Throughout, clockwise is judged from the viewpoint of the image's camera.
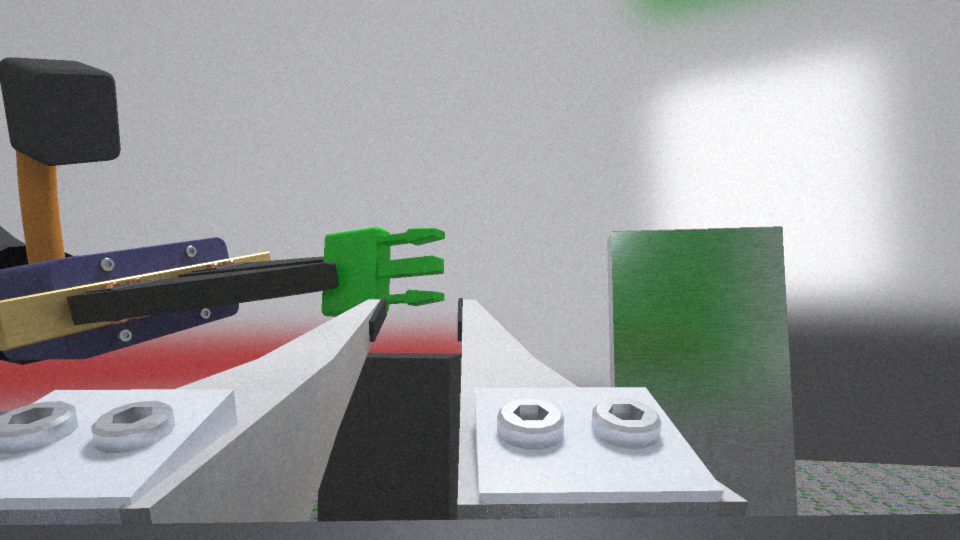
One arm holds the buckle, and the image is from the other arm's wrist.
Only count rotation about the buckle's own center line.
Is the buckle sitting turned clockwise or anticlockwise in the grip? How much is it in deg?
clockwise, 18 deg
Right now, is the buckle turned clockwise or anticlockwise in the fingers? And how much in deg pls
clockwise, 18 deg
